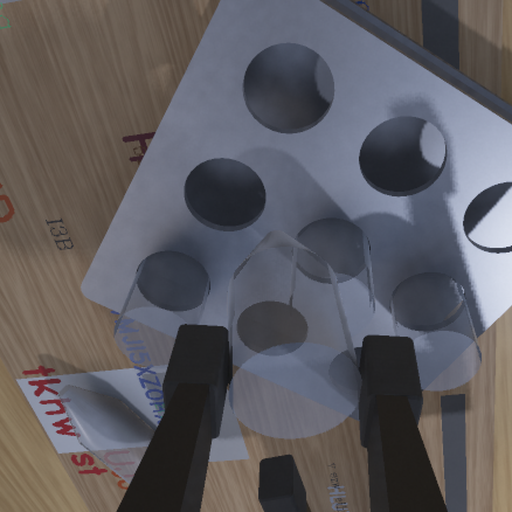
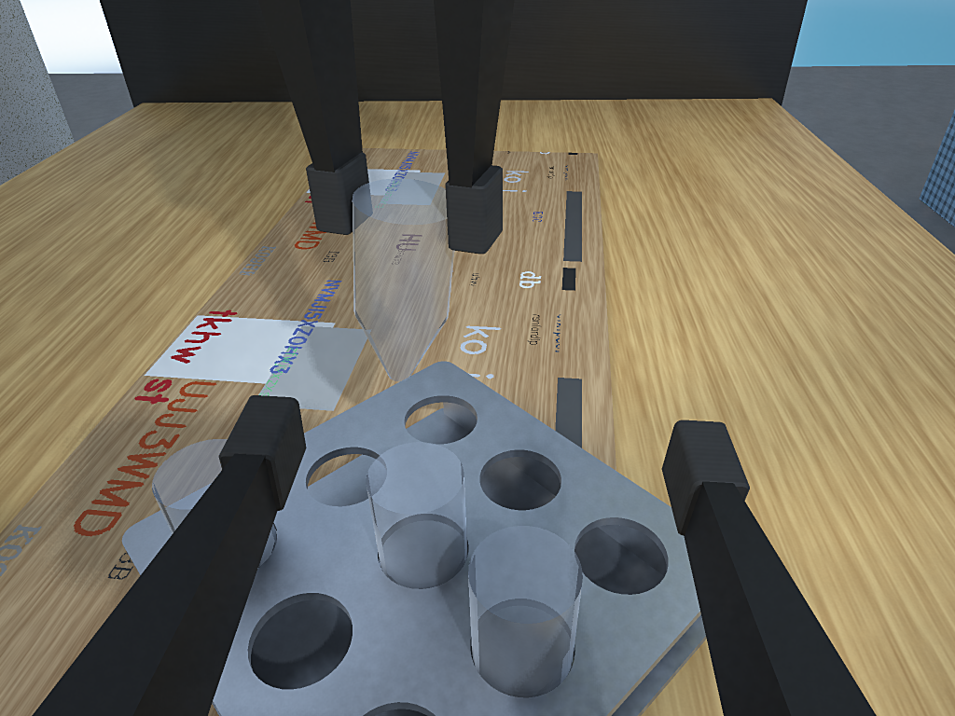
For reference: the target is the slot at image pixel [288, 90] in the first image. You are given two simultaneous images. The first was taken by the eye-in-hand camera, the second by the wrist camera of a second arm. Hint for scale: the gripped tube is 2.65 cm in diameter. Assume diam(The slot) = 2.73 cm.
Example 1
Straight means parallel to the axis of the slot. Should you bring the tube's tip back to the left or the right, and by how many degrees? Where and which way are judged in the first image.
The right, 7°
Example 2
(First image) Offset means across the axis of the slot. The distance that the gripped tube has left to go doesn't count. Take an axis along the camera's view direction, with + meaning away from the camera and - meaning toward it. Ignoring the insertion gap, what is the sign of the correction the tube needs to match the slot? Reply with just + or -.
-
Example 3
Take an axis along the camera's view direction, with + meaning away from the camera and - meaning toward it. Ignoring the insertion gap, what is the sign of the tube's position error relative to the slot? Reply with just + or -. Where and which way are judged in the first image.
+
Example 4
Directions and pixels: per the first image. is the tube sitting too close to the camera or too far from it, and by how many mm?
too far from the camera, 27.0 mm
